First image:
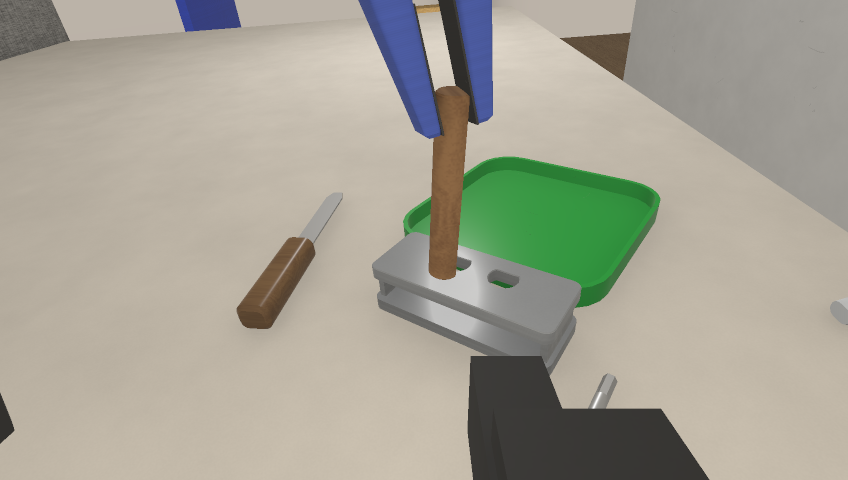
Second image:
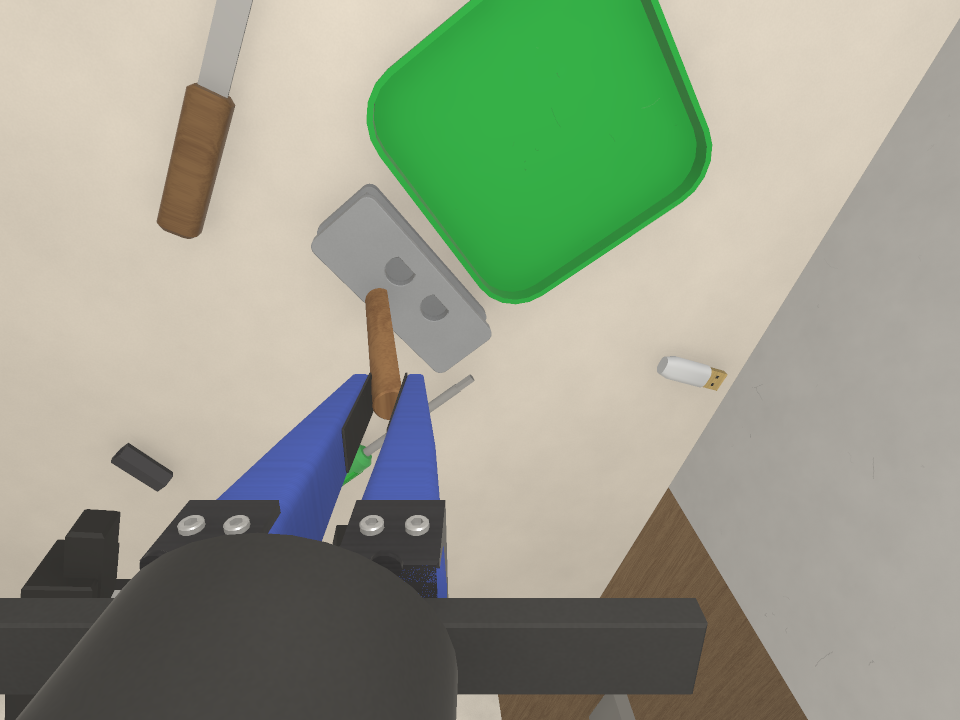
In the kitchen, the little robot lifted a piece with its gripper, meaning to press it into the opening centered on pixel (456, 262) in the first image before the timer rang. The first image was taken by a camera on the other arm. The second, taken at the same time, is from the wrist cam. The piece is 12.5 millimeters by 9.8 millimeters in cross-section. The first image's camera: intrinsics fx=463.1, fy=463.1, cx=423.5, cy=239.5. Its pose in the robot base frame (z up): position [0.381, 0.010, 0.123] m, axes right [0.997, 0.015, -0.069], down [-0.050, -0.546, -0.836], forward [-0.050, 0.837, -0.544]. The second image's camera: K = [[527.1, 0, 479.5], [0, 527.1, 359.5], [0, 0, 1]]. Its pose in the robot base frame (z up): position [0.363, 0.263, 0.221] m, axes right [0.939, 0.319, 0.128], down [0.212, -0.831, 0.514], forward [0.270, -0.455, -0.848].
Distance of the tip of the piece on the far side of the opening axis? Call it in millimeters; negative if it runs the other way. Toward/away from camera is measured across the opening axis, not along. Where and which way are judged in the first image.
-13.4
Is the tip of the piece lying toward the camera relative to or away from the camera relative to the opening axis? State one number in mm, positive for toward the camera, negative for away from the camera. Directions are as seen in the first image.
13.4
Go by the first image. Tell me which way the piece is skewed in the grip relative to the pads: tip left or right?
left
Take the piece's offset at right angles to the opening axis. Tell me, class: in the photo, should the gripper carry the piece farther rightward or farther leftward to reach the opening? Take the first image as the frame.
It should carry it farther rightward.
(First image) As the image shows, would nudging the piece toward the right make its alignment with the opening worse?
No
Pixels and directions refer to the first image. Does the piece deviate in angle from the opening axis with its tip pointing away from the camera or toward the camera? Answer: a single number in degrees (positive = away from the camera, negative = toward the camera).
1
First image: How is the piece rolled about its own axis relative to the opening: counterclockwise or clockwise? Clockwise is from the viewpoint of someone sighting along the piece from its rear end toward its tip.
clockwise
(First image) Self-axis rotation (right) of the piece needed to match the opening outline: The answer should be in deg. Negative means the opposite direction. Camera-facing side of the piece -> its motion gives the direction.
38
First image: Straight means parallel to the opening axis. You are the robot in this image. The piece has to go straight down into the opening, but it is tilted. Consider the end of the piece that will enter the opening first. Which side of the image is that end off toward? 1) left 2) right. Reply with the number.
1
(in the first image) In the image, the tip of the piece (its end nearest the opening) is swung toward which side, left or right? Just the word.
left
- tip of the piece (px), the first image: (443, 271)
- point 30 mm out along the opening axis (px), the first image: (453, 203)
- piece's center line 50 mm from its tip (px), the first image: (449, 161)
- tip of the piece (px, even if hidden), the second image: (379, 300)
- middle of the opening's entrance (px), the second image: (400, 271)
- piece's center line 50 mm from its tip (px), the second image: (387, 363)
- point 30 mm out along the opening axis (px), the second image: (400, 300)
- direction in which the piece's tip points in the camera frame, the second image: [-0.21, -0.55, 0.81]
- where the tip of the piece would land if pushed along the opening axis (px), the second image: (380, 295)
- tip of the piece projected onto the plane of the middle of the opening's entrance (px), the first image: (443, 281)
